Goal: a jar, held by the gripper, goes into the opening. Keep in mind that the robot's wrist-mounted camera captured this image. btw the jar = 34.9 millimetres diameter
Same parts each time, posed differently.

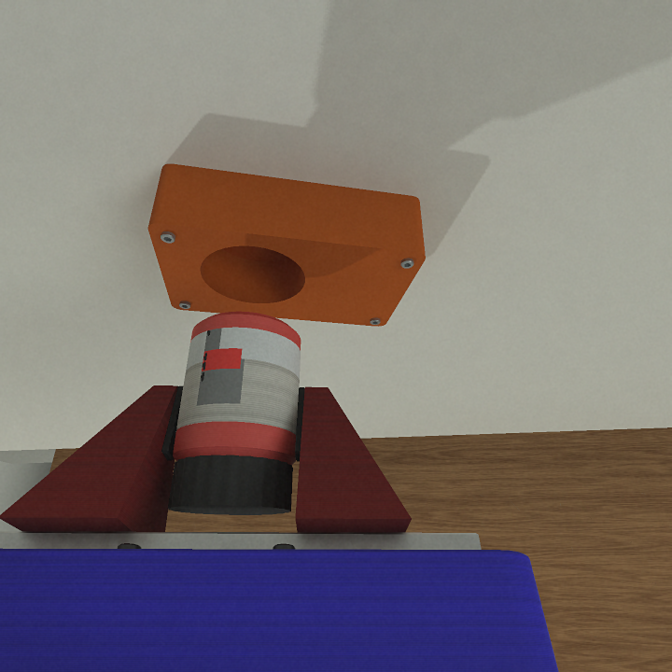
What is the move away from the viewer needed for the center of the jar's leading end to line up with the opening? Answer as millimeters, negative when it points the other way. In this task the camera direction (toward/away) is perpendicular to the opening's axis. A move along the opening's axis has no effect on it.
0
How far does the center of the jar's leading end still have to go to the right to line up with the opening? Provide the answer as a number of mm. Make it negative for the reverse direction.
0
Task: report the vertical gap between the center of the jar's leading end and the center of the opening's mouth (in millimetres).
22

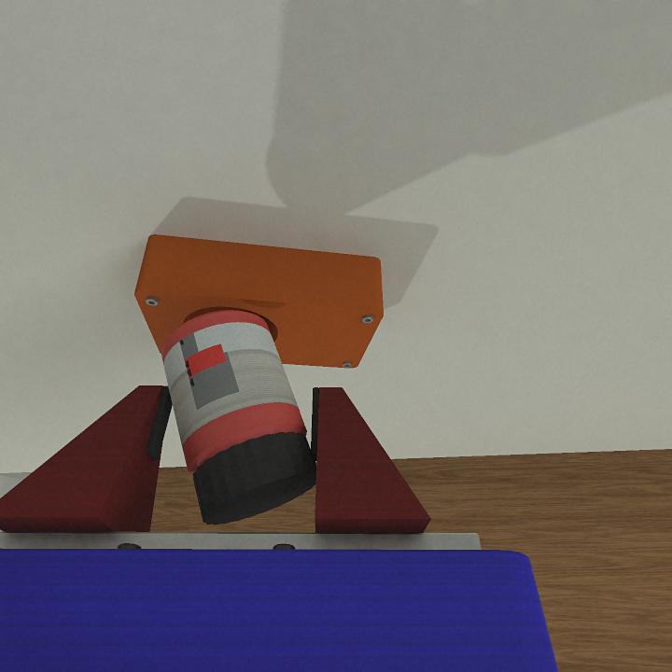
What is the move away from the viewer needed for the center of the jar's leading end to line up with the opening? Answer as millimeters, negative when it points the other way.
21
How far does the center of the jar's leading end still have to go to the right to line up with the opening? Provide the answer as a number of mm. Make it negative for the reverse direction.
5
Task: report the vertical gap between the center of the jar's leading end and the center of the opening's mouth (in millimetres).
15

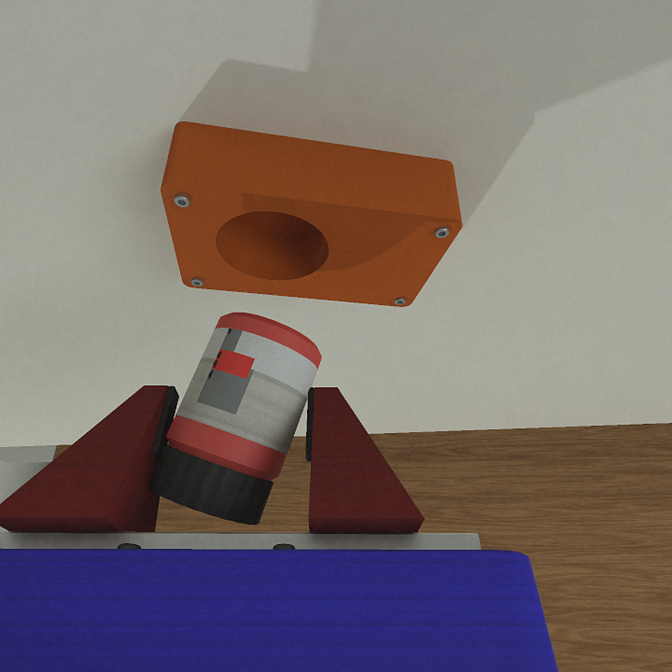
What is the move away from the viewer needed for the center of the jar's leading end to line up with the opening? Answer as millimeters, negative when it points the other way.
-12
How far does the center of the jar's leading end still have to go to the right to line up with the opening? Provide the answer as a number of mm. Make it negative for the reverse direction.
-2
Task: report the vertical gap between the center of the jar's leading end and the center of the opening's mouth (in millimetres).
25

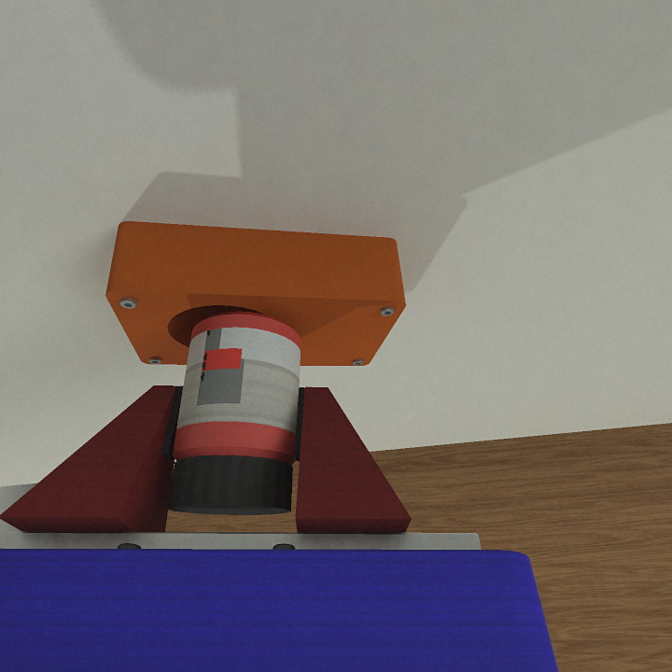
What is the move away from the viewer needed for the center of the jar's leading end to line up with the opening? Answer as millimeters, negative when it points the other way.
2
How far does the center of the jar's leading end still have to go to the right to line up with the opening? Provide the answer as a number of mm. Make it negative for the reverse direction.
-7
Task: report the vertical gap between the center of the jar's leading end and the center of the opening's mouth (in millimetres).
1
